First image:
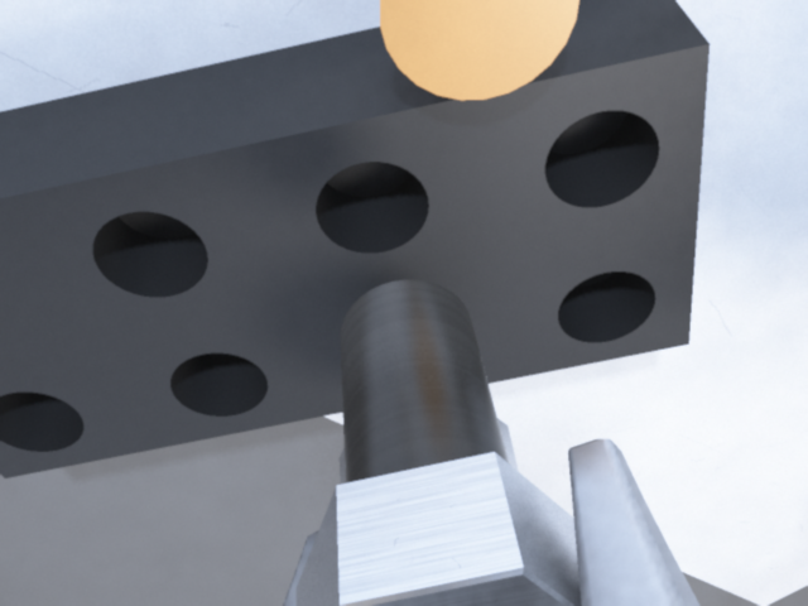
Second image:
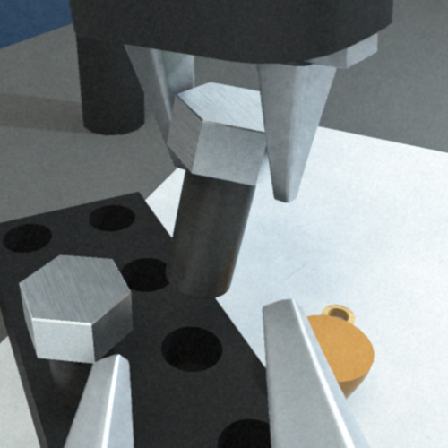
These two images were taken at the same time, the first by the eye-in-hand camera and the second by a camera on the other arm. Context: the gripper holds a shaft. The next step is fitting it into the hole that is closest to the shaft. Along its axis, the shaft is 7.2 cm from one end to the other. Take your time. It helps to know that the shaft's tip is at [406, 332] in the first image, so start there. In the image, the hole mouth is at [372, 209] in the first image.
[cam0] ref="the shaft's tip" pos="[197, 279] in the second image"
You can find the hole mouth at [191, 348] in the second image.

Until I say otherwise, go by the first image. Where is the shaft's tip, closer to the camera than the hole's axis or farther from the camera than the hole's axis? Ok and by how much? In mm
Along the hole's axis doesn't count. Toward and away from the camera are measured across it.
0 mm
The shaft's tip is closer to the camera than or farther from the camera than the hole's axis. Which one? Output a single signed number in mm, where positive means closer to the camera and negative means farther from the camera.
0
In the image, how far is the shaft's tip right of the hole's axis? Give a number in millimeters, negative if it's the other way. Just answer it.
4
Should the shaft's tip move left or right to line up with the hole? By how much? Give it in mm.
4 mm left
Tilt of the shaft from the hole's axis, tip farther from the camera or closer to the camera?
farther
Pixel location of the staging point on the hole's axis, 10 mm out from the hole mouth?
[375, 237]
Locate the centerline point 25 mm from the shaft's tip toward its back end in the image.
[419, 419]
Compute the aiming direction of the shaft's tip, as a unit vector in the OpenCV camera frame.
[-0.09, -0.55, 0.83]
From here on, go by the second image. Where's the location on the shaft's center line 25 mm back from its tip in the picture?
[210, 225]
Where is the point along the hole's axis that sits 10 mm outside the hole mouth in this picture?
[192, 330]
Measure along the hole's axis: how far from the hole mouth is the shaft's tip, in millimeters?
40 mm
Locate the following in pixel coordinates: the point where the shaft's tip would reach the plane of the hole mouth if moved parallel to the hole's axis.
[195, 354]
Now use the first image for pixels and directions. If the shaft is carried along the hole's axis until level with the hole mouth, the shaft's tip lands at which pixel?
[389, 206]
